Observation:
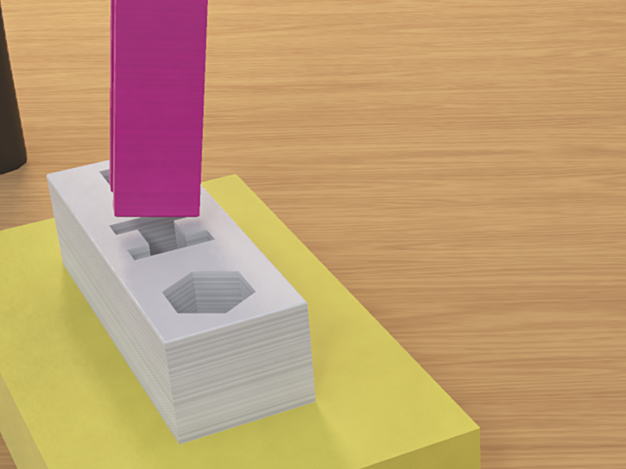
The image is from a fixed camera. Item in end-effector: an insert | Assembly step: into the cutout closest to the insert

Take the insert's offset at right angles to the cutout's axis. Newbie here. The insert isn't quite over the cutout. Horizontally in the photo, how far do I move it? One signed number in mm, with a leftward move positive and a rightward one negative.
-1 mm
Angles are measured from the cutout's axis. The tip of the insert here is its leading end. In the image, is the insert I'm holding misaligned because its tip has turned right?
No
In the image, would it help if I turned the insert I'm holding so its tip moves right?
Yes
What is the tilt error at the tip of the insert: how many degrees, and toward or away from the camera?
2.3° toward the camera
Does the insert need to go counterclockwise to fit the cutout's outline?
Yes
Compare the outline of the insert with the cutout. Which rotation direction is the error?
Clockwise
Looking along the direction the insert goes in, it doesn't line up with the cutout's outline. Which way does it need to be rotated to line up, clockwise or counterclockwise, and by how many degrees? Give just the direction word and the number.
counterclockwise 13.7
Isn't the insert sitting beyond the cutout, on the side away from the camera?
Yes
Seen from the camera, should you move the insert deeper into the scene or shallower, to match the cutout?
Shallower
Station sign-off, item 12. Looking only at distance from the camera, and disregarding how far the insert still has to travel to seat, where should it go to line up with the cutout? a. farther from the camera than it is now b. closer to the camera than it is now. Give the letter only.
b
